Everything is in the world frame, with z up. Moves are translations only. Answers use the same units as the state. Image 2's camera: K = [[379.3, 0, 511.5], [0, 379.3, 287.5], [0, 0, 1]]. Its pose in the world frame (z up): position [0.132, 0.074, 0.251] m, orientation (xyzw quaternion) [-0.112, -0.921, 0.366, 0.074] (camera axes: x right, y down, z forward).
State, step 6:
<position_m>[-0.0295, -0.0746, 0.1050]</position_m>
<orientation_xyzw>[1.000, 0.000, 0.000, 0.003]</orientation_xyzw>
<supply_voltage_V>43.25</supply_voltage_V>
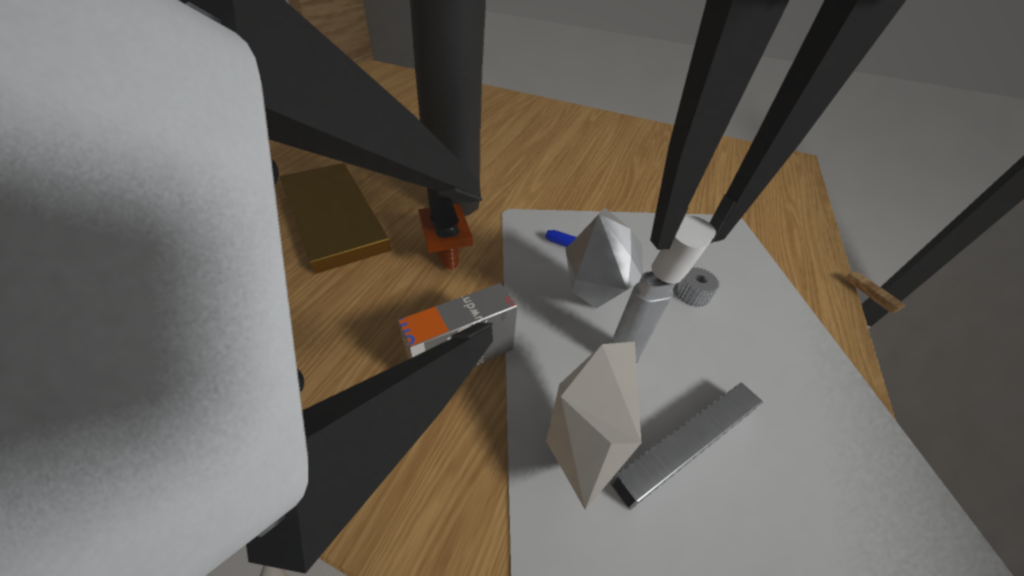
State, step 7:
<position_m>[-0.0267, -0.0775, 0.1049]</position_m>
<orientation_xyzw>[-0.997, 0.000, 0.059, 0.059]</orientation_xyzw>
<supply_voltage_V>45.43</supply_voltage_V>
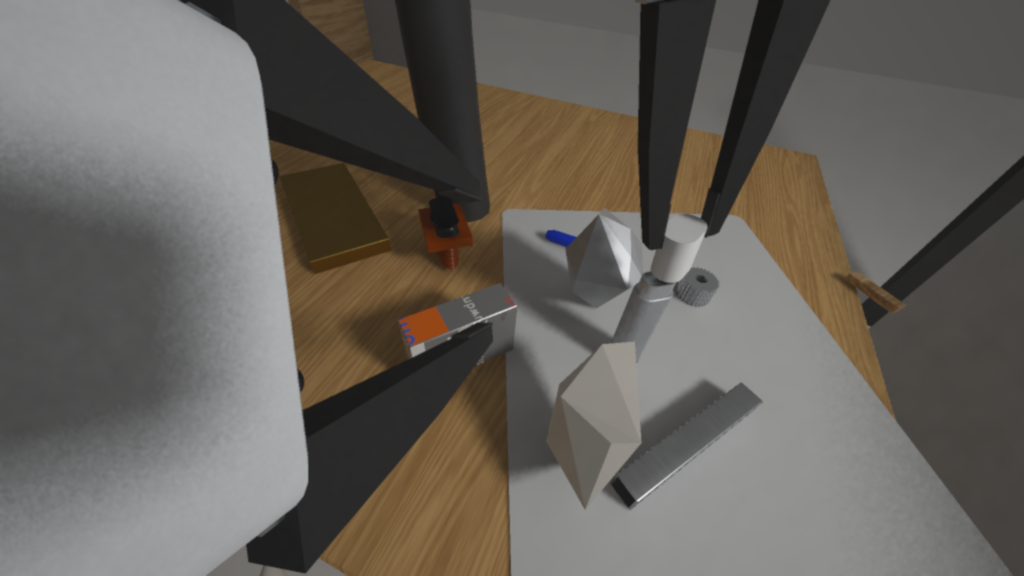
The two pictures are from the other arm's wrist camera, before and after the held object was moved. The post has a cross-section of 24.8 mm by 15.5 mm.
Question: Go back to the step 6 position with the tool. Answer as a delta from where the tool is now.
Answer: [-0.0028, 0.0029, 0.0001]

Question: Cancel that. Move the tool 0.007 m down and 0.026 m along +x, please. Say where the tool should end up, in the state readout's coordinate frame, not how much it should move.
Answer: [-0.0007, -0.0775, 0.0979]
